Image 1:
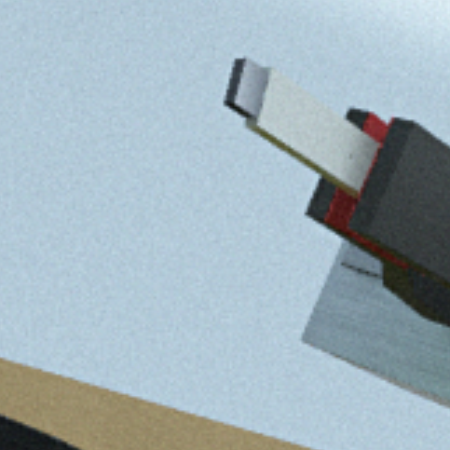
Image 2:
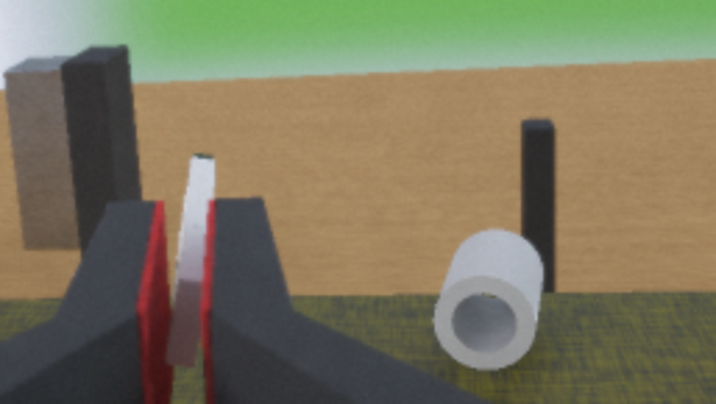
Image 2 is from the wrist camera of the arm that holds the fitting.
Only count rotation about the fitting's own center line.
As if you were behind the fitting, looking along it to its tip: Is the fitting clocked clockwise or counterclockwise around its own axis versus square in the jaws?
Clockwise

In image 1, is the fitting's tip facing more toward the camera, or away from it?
Toward

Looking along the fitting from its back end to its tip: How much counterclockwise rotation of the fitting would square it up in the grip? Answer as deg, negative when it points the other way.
11

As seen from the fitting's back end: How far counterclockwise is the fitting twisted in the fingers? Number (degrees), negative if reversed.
-11

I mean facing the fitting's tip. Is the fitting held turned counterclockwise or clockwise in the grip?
Counterclockwise
